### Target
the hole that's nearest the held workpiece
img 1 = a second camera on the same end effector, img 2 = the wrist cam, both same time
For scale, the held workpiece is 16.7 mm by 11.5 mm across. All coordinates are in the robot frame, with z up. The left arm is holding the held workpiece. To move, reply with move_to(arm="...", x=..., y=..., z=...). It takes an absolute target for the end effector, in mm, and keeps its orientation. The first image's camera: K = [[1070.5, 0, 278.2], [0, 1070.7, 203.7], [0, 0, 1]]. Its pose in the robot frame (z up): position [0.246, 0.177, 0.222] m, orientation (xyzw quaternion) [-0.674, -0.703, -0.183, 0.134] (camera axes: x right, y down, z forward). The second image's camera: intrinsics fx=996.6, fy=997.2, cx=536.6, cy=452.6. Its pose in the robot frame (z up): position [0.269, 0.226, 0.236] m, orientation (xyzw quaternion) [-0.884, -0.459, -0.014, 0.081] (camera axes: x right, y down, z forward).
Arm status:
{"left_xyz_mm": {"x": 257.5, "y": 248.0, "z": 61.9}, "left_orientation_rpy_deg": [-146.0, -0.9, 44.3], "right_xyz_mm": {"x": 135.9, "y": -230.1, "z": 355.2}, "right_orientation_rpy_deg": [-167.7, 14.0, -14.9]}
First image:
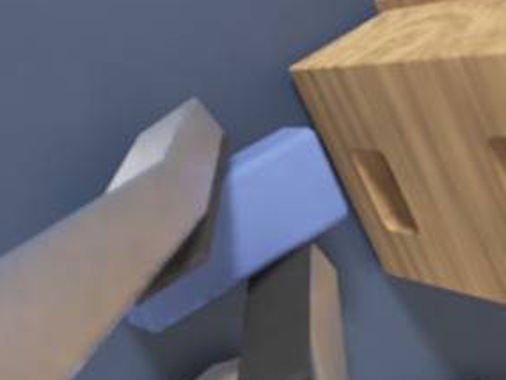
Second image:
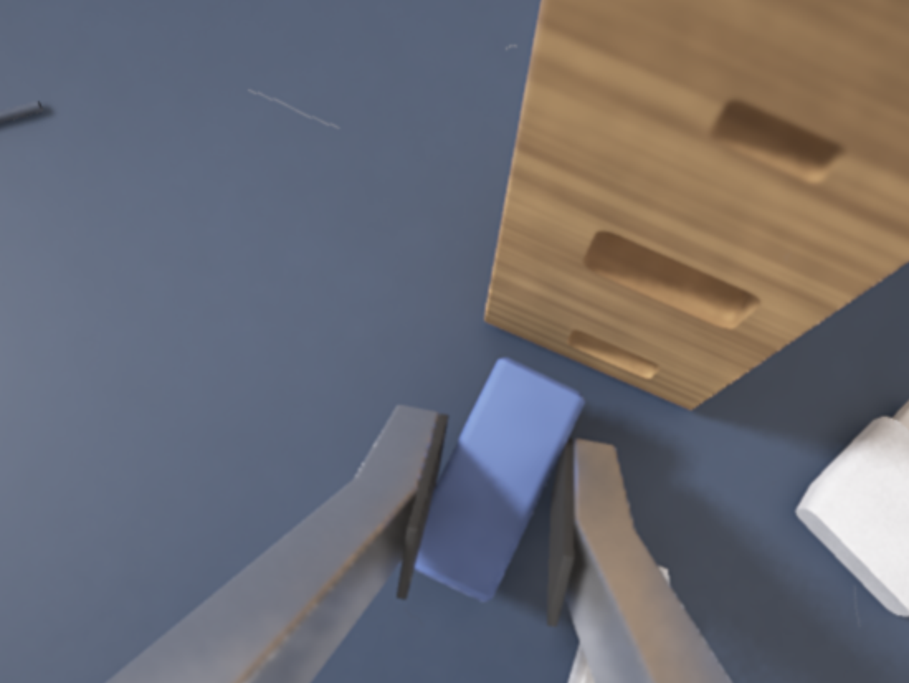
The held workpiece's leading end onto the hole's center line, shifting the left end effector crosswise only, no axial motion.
move_to(arm="left", x=265.9, y=253.3, z=61.5)

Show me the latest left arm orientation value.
[-146.0, -0.9, 44.3]
